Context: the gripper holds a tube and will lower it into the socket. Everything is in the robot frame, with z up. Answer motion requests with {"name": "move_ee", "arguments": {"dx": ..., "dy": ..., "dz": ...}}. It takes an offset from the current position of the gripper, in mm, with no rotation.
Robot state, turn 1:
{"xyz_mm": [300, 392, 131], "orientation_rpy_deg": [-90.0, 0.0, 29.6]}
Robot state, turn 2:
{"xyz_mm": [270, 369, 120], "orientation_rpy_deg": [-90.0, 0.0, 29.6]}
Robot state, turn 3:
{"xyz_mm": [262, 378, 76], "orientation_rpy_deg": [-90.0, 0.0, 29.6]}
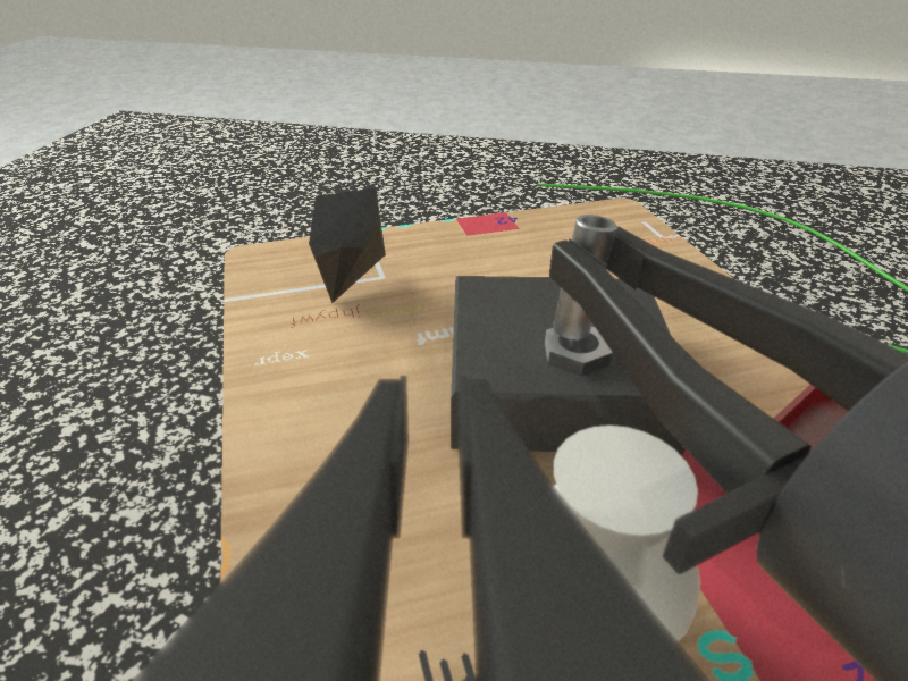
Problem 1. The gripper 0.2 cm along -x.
{"name": "move_ee", "arguments": {"dx": -2, "dy": 0, "dz": 0}}

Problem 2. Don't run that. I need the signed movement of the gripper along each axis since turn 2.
[-8, 9, -44]
